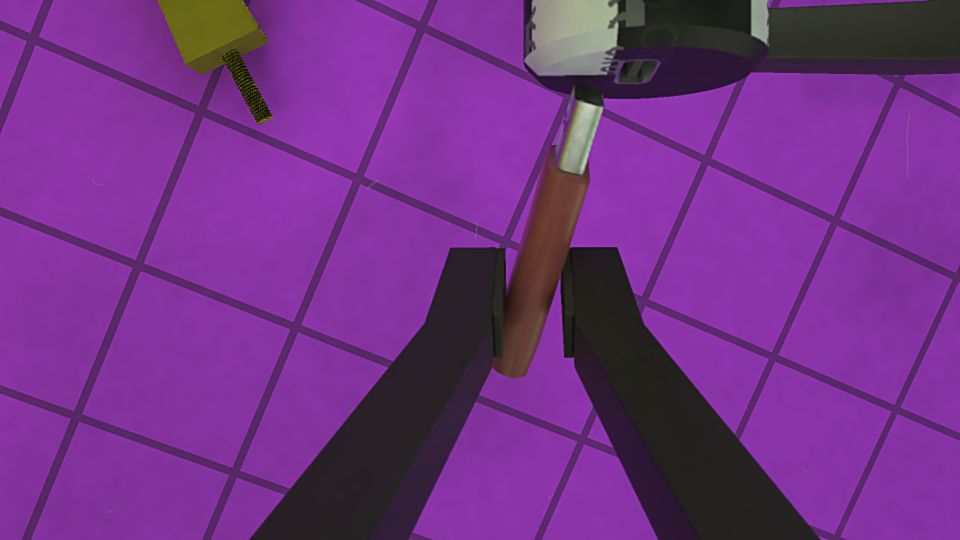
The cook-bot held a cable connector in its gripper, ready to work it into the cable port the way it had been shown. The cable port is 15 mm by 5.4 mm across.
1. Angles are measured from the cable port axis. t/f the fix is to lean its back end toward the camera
true

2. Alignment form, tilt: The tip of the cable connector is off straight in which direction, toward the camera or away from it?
The tip is off straight by 23° toward the camera.

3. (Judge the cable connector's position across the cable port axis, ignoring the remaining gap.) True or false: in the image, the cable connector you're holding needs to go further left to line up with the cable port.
False

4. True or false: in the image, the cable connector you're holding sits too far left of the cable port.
True

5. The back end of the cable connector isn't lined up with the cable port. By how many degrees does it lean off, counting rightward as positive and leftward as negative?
-18°

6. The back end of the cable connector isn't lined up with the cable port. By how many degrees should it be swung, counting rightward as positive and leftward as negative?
+18°
